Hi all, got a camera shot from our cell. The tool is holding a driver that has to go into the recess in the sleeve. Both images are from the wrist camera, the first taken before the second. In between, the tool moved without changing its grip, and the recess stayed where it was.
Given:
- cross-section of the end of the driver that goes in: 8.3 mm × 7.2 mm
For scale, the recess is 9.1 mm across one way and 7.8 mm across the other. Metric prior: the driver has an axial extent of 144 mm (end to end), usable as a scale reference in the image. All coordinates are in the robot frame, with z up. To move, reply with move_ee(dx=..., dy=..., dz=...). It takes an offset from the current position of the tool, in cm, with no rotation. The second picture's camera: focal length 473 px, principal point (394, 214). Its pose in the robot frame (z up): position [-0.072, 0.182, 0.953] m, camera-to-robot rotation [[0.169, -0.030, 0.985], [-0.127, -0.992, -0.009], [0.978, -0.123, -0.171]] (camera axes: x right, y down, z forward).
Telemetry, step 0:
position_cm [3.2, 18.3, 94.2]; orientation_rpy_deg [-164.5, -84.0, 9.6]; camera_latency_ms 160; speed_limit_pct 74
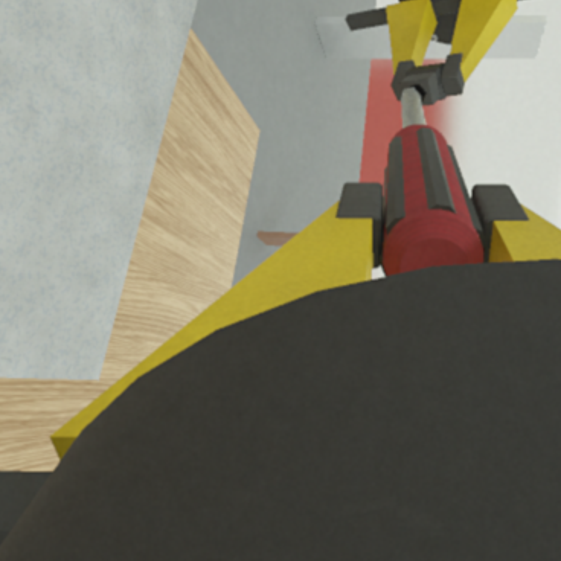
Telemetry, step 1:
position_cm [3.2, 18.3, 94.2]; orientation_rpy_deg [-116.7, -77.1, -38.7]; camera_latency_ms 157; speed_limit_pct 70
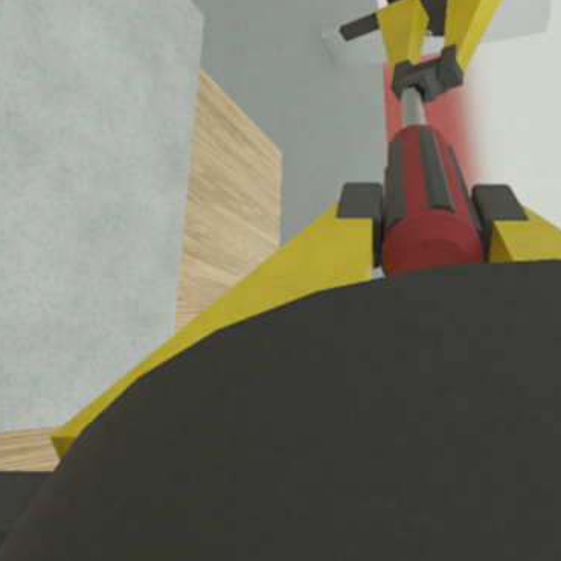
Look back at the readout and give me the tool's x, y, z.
[3.2, 18.3, 94.2]
